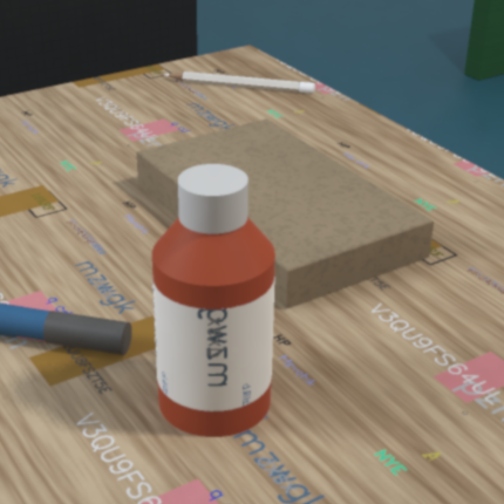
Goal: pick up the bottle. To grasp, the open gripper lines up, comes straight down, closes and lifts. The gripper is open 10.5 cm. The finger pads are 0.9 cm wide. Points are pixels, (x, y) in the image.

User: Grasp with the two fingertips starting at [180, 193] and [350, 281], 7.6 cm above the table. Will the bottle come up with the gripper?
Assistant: No
